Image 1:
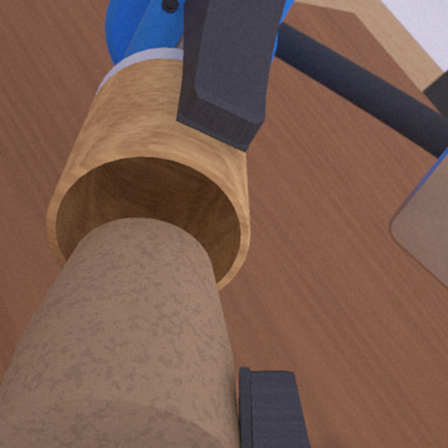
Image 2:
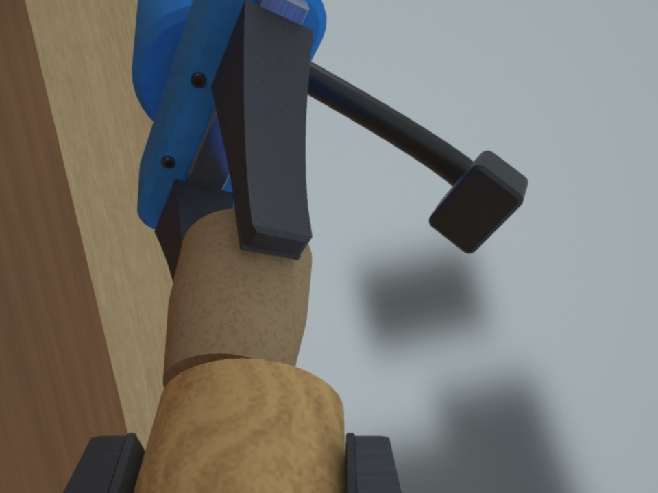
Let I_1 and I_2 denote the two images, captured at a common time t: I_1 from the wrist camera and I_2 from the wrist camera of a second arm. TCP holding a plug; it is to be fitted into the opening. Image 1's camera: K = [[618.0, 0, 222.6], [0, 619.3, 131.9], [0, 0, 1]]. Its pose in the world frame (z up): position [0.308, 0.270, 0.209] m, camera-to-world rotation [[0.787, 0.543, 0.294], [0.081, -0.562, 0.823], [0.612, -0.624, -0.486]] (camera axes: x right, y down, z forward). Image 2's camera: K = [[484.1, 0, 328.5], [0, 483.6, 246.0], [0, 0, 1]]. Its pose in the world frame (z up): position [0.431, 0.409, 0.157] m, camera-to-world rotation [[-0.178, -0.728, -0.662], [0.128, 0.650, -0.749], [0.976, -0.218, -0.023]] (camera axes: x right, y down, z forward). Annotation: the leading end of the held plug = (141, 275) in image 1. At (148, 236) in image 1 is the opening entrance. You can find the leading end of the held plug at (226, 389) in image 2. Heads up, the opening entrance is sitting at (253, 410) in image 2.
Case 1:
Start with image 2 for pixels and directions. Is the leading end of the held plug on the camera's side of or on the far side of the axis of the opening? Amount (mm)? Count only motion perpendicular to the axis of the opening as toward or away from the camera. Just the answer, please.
1 mm to the camera's side

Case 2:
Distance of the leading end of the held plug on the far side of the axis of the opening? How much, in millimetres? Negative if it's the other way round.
-1

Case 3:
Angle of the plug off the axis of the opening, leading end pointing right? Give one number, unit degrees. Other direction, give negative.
1

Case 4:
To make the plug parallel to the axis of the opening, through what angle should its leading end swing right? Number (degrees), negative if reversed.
-1
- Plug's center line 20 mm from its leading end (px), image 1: (127, 362)
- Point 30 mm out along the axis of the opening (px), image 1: (126, 366)
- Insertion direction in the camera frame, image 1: [0.00, -0.48, 0.88]
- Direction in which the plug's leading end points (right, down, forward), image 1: [0.00, -0.49, 0.87]
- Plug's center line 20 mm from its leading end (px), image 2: (238, 316)
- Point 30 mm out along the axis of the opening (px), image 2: (267, 302)
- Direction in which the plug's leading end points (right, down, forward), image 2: [0.01, 0.68, -0.74]
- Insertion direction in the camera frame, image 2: [0.00, 0.67, -0.74]
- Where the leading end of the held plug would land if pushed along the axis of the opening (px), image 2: (223, 405)
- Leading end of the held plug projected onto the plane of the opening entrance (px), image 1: (144, 262)

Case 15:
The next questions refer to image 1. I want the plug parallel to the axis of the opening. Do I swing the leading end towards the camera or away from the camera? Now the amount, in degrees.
1 degree away
